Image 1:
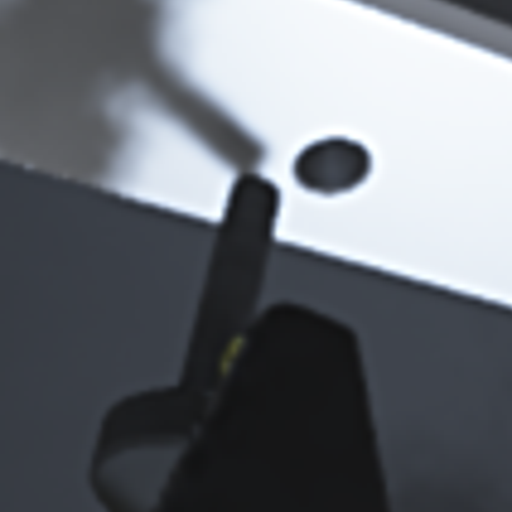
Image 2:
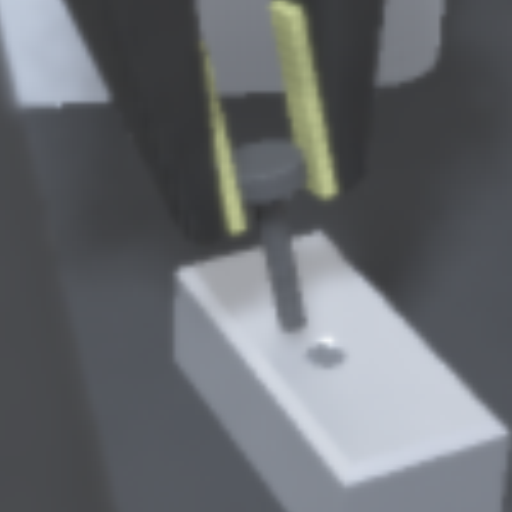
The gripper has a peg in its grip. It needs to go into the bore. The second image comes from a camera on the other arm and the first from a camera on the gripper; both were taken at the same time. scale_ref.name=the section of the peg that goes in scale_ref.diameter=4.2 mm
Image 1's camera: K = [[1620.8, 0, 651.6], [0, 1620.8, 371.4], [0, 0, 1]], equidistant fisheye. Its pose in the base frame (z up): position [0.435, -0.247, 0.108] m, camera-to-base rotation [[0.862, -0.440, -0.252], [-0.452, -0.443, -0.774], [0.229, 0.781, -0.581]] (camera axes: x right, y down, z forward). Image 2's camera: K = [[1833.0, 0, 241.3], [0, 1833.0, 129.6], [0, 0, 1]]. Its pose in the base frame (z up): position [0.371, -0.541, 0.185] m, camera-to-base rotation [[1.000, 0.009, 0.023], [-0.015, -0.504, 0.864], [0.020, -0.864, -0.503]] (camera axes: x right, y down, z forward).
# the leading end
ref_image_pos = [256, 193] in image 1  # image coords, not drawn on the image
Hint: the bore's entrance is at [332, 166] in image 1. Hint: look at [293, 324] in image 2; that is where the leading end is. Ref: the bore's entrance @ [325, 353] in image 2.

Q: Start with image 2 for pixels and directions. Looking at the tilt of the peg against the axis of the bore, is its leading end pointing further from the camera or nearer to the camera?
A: nearer

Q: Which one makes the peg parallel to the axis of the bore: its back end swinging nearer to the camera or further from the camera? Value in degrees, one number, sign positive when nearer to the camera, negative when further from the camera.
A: 7

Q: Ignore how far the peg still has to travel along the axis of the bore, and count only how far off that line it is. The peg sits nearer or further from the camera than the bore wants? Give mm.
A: Further, 3.4 mm.

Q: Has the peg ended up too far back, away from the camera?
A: Yes

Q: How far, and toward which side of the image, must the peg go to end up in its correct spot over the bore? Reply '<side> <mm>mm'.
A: right 5.0mm

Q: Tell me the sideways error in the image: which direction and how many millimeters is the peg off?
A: Left, 5.0 mm

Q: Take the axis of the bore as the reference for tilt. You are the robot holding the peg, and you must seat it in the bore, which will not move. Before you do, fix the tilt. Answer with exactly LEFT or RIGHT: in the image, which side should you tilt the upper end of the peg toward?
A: RIGHT
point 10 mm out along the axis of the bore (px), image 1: [346, 263]
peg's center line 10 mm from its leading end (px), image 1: [231, 294]
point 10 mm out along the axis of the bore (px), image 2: [328, 298]
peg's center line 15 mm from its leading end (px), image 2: [275, 235]
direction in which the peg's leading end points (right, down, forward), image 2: [0.18, 0.91, 0.37]
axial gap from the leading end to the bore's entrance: 2.5 mm
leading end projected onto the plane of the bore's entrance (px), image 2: [292, 338]
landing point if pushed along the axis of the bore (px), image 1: [253, 170]

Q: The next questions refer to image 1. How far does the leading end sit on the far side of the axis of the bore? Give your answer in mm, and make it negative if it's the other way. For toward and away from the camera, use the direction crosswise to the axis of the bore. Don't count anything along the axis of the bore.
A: -0.7

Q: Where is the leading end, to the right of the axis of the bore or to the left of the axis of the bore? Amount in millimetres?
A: 6.0 mm left
